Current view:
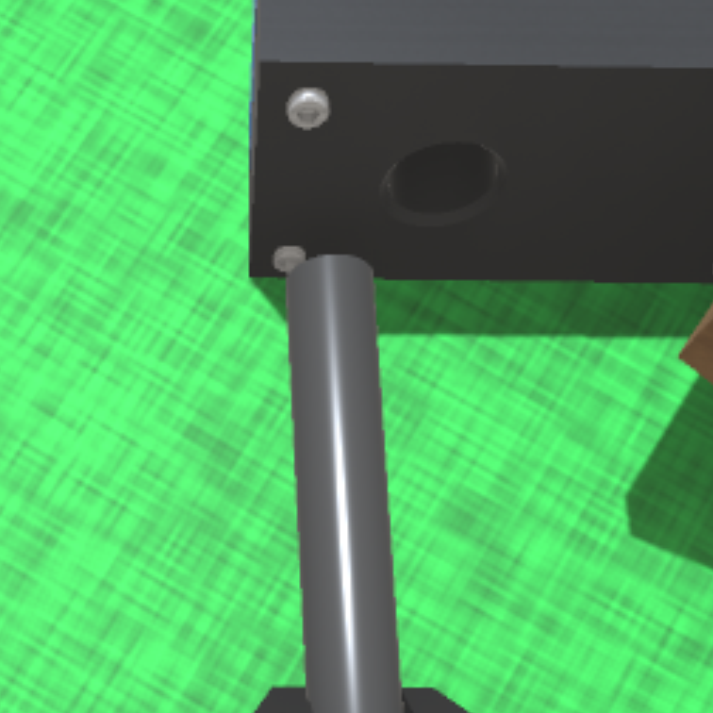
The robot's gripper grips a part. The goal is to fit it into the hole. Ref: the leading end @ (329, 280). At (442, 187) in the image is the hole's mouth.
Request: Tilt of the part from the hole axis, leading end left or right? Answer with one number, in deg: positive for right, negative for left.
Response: -3
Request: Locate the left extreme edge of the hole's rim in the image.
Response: (388, 193)
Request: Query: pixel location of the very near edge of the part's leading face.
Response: (325, 255)
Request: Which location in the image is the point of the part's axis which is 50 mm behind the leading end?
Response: (351, 660)
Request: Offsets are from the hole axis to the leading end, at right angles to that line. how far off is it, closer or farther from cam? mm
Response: farther, 5.4 mm
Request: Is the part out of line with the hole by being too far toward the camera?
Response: No
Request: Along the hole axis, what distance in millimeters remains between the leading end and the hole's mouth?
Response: 7.6 mm
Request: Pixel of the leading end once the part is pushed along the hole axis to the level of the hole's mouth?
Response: (328, 227)
